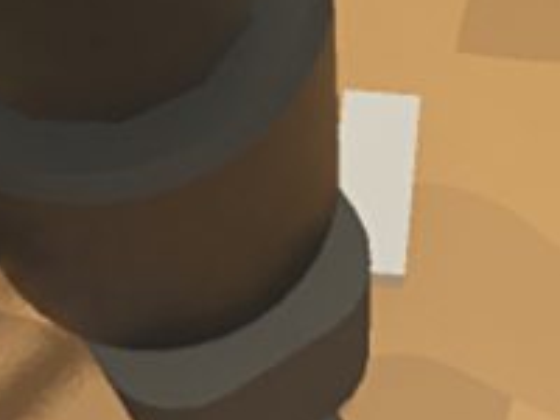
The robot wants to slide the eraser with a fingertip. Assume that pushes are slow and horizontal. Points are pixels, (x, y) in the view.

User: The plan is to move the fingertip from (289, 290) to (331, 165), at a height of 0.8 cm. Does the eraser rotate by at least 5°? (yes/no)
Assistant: no
